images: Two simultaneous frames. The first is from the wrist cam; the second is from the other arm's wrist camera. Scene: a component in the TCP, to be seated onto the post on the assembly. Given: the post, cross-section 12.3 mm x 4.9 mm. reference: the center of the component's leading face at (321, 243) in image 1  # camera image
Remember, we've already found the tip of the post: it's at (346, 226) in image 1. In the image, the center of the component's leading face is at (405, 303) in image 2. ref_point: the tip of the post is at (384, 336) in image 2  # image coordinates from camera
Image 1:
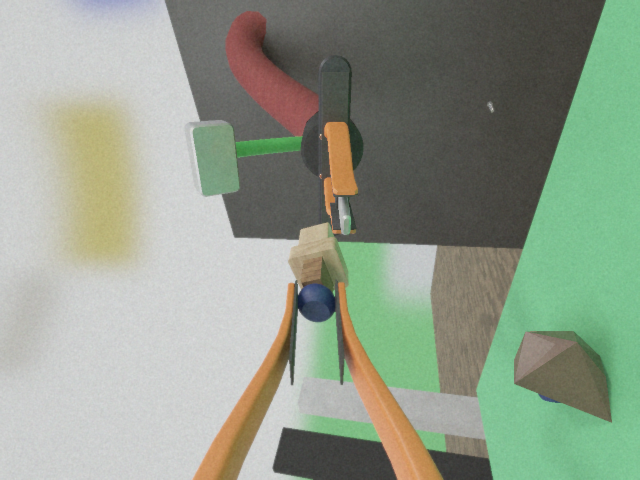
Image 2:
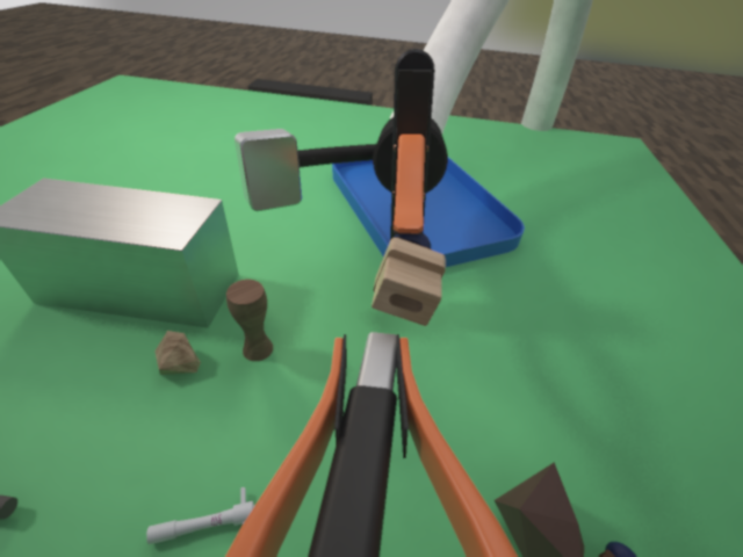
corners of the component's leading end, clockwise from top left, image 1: (300, 229), (328, 221), (341, 256), (314, 263)
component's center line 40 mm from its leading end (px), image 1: (317, 296)
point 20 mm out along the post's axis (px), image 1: (349, 249)
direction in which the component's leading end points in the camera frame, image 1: [0.05, -0.56, 0.82]
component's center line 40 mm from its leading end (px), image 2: (411, 249)
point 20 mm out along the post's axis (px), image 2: (389, 306)
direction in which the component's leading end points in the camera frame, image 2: [-0.13, 0.56, -0.82]
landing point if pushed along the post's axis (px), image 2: (405, 310)
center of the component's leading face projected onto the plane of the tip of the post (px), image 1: (321, 238)
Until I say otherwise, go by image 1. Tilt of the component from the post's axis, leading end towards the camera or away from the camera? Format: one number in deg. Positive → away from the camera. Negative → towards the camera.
1
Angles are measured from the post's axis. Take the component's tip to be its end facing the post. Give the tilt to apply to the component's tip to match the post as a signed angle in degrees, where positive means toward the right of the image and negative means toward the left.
-3°
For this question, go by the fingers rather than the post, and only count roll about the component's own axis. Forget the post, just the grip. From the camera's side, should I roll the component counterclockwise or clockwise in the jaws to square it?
clockwise
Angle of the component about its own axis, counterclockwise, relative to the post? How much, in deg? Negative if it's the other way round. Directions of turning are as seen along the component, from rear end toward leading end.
18
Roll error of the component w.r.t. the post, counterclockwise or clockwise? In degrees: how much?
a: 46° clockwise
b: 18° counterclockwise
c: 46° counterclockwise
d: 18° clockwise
b
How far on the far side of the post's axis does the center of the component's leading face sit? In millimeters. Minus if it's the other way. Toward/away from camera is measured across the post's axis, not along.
6
